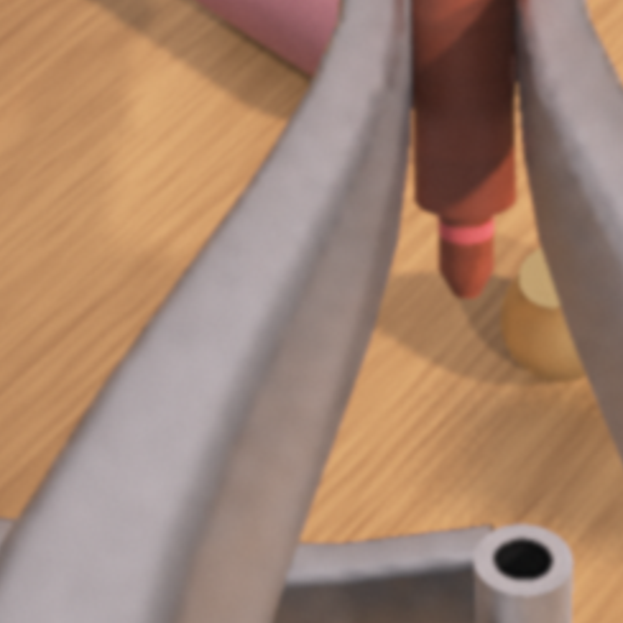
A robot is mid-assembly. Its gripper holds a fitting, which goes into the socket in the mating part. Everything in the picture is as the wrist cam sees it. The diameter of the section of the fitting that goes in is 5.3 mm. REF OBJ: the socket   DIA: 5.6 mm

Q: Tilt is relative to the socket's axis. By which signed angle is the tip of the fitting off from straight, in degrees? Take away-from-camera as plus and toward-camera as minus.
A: -5°
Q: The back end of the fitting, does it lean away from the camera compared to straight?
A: Yes
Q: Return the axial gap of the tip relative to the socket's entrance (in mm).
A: 25.6 mm
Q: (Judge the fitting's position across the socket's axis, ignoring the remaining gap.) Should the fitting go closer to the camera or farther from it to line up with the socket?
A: Closer
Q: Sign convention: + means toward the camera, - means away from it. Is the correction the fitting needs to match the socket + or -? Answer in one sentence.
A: The correction is +.
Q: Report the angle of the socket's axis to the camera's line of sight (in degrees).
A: 48°
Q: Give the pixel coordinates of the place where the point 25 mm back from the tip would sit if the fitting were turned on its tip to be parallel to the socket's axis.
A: (461, 53)
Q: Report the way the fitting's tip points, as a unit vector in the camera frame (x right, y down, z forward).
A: [0.03, 0.97, 0.24]
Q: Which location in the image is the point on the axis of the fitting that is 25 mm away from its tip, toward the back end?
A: (462, 43)
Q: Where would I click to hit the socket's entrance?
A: (523, 559)
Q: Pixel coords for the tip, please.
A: (466, 292)
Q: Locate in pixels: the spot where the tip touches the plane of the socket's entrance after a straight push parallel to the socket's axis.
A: (470, 511)
